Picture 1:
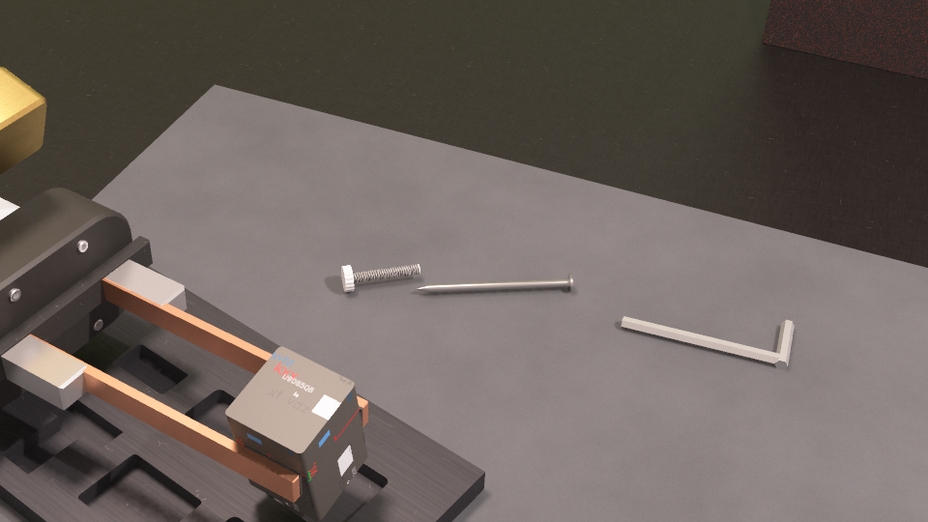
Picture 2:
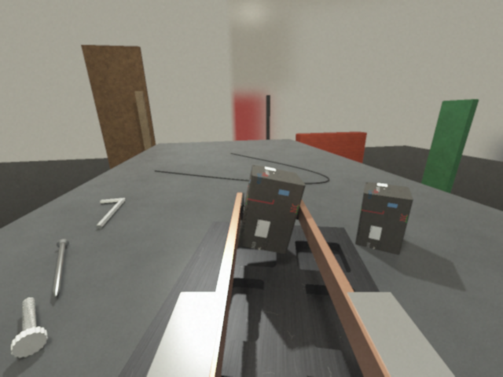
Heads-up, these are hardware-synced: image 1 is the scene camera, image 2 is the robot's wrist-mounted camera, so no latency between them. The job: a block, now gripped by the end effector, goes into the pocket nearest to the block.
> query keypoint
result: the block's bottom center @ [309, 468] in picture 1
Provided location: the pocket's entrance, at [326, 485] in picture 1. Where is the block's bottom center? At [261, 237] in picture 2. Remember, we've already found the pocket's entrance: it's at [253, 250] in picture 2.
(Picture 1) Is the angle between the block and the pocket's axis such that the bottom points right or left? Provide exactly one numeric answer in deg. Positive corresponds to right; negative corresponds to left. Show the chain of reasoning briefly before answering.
Bottom at [309, 468]
30 mm back along its center line: [297, 424]
If it were straight, that would be at [306, 411]
The difference has a component of 9.1 px left
At about 2.9 px/mm, that's 9.1 / 2.9 = 3.1 mm
Its top leans asin(3.1 / 30) = 6° that way, so its bottom points right
Answer: 6

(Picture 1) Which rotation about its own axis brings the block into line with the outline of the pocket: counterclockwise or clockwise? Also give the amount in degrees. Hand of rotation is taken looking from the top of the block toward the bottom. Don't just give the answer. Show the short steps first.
Across its bottom, its midline runs from [283, 502] to [334, 435]
Matched to the pocket, that would run from [279, 500] to [337, 437]
So it's rolled about 6° counterclockwise
Answer: 6° clockwise

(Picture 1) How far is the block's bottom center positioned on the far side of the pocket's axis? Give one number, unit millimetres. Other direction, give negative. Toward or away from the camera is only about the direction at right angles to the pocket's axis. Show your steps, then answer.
Picture 1: bottom at [309, 468], pocket at [326, 485]
Picture 2: bottom at [261, 237], pocket at [253, 250]
Let g be the gap along the axis, d the offset away from picture 1's camera, and s the offset to the right in picture 1
s ≈ -6.2 mm
In picture 1 it looks 6.6 mm out along the axis: 0.64 g + 0.77 d + 0.01 s = 6.6
In picture 2 it looks 9.2 mm out along the axis: 0.82 g - 0.35 d + 0.46 s = 9.2
Solving: g = 13.6 mm, d = -2.6 mm
Answer: -2.6

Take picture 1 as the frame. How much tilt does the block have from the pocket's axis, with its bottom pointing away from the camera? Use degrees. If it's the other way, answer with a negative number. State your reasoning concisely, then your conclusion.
Bottom at [309, 468]
30 mm back along its center line: [297, 424]
If it were straight, that would be at [306, 411]
The difference has a component of 11.4 px closer to the camera
At about 2.11 px/mm, that's 11.4 / 2.11 = 5.4 mm
Its top leans asin(5.4 / 30) = 10° that way, so its bottom points farther from the camera
Answer: 10
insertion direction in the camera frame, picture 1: [-0.05, 0.77, 0.64]
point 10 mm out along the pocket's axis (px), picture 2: [253, 239]
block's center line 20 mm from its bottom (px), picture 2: [267, 211]
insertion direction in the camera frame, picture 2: [0.01, 0.94, 0.33]
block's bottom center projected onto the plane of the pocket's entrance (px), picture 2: [261, 253]
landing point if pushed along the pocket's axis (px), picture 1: [310, 492]
